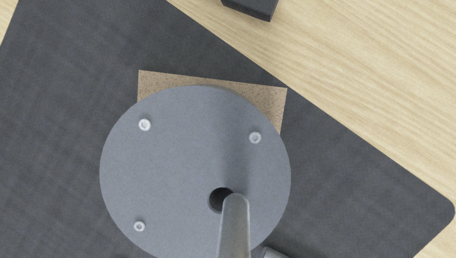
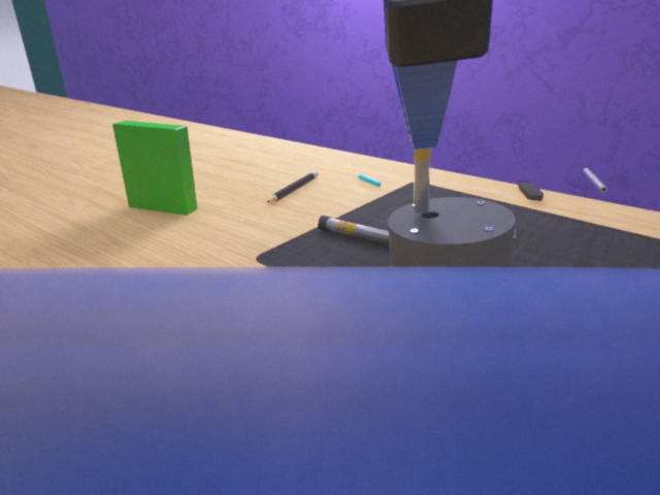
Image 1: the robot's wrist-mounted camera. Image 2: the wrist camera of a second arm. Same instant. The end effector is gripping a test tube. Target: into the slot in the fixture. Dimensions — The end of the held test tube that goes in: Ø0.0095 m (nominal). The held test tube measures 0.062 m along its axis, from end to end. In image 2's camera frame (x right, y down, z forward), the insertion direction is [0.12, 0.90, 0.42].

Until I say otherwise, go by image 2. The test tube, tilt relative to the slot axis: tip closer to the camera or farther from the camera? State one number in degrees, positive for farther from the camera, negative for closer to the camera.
-7.7
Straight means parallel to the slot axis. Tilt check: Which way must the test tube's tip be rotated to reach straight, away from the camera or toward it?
The tip must be rotated 7.7° away from the camera.
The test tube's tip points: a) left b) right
a
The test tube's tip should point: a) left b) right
b
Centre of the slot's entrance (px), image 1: (222,200)
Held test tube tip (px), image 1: (236,203)
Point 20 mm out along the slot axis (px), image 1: (220,231)
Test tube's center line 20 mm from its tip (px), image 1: (234,243)
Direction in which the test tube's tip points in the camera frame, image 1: [0.06, -0.33, 0.94]
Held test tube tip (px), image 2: (421,211)
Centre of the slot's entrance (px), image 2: (430,214)
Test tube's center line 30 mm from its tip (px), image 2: (422,160)
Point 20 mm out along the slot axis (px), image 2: (429,182)
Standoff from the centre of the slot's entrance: 3 mm
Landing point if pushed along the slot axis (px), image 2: (421,215)
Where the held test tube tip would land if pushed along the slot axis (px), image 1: (236,199)
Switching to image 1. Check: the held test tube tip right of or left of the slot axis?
Right
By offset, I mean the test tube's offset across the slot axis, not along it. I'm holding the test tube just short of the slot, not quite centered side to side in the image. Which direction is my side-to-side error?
Rightward.
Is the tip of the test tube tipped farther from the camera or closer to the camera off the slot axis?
Closer
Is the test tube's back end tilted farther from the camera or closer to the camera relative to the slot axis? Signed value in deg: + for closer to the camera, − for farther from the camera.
-7.4
